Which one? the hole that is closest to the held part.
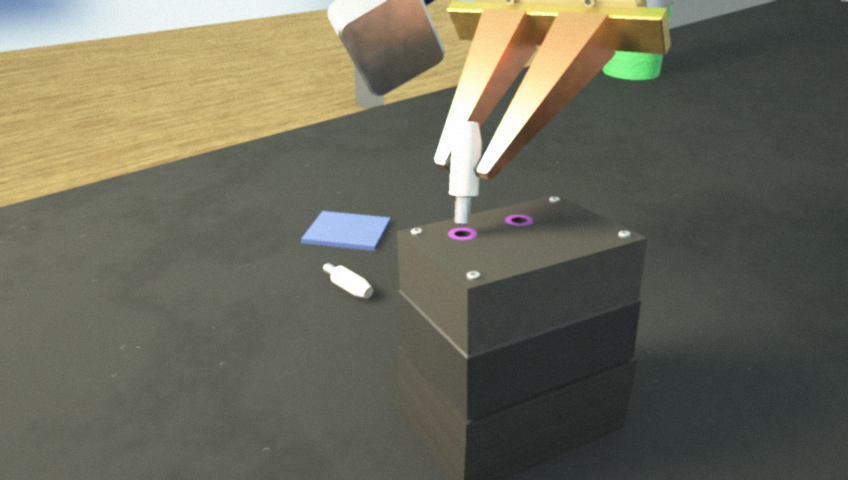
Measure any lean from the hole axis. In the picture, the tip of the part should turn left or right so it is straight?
right
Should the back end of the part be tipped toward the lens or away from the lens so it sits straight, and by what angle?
Toward the lens, 13.0°
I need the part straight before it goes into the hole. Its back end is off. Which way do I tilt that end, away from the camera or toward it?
Toward the camera.
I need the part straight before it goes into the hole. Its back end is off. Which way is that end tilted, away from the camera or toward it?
Away from the camera.
